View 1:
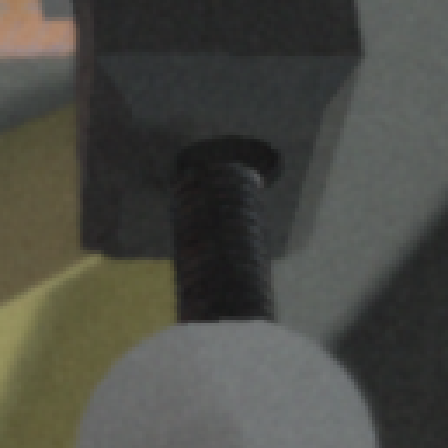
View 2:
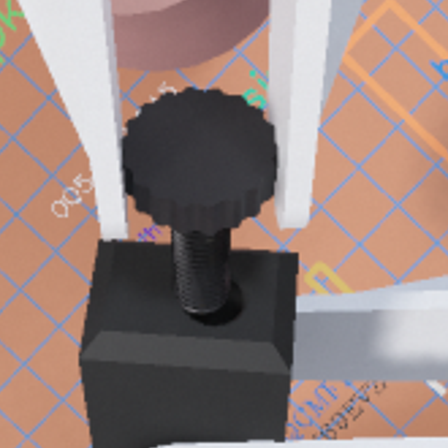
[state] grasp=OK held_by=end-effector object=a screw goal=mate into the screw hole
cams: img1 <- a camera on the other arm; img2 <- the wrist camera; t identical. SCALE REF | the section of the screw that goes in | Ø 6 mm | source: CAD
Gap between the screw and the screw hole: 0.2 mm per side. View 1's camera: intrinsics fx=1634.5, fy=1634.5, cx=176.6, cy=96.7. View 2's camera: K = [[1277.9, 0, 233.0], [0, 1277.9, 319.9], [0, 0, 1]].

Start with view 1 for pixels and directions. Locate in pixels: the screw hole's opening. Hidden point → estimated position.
[226, 169]
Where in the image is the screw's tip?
[214, 183]
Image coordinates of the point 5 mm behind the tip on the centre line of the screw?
[220, 254]
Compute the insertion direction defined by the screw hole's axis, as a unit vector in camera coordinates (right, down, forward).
[-0.06, -0.81, 0.58]
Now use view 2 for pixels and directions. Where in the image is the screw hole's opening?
[214, 297]
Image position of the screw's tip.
[201, 291]
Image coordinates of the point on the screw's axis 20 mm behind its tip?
[199, 166]
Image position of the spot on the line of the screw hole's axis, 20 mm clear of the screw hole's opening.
[214, 172]
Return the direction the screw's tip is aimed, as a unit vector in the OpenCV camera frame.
[-0.02, 0.56, 0.83]
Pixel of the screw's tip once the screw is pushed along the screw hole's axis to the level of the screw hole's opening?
[201, 292]
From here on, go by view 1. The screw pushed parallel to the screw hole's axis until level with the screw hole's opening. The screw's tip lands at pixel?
[214, 181]
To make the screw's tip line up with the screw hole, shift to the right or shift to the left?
Right
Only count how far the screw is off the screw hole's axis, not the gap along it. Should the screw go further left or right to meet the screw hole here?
right
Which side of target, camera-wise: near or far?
Far.
